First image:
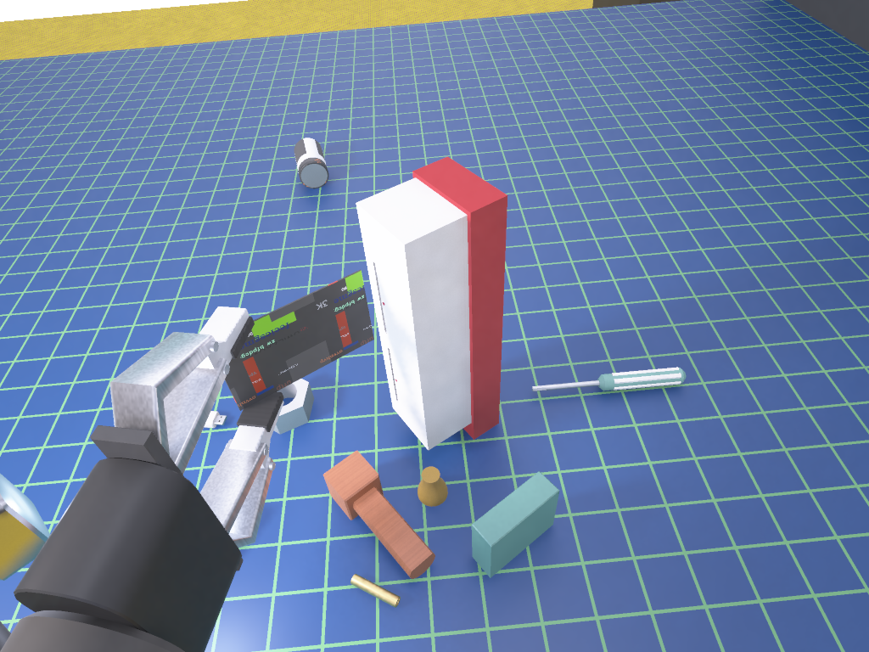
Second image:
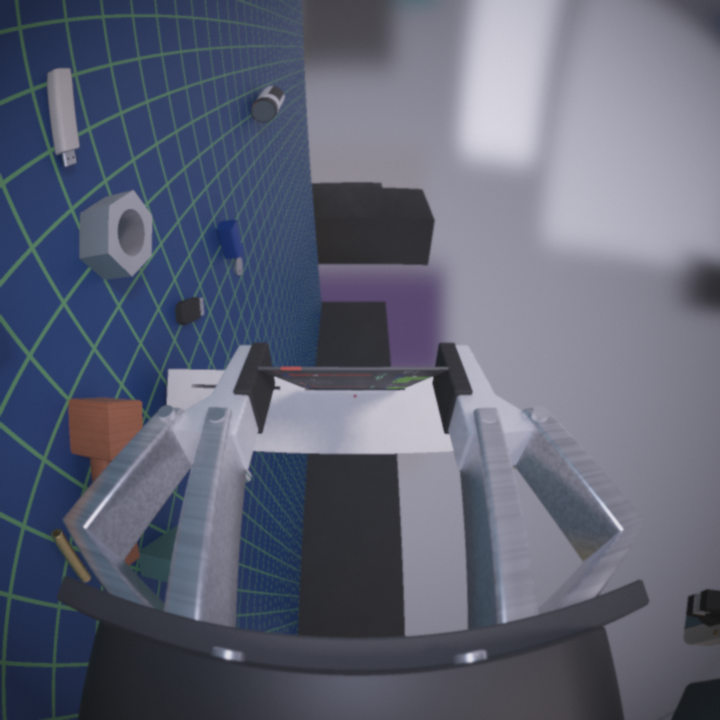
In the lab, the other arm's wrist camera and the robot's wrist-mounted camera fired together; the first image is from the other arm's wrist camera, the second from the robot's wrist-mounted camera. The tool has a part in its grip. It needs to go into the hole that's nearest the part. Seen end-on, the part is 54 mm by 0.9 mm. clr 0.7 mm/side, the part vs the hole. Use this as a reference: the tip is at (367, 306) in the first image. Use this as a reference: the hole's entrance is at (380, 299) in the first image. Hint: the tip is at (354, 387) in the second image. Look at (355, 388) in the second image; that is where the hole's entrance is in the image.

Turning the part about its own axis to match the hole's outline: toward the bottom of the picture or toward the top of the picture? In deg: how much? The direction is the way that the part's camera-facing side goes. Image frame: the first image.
0°
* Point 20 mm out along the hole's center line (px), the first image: (350, 315)
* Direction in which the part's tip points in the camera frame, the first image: [0.81, -0.45, 0.38]
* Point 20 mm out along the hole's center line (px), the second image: (354, 386)
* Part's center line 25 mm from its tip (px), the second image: (354, 384)
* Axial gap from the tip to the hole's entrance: 8.3 mm
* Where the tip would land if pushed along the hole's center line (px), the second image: (354, 388)
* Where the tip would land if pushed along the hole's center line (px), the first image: (380, 300)
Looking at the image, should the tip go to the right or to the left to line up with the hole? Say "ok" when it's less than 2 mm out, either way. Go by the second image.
ok
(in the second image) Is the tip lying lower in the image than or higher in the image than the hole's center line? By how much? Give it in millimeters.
0.1 mm higher
